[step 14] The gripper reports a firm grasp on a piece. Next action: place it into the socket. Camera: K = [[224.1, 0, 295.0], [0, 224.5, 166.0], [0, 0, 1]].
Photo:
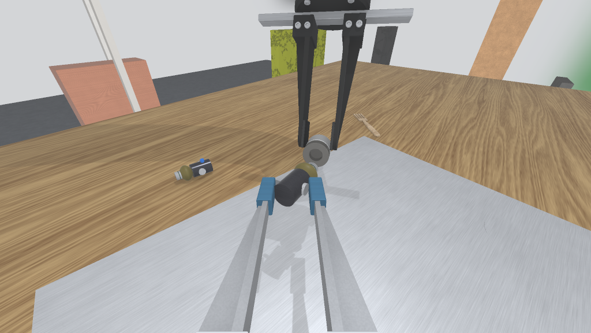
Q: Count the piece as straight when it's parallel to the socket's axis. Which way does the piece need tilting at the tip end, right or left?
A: Left

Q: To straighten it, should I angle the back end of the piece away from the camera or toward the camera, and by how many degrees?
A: Toward the camera, 7 degrees

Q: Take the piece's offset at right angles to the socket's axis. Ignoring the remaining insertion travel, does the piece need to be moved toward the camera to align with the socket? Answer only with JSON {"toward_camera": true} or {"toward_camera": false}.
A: {"toward_camera": true}

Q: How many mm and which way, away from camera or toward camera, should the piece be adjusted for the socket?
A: 6.0 mm toward the camera.

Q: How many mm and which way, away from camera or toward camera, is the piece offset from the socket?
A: 6.0 mm away from the camera.
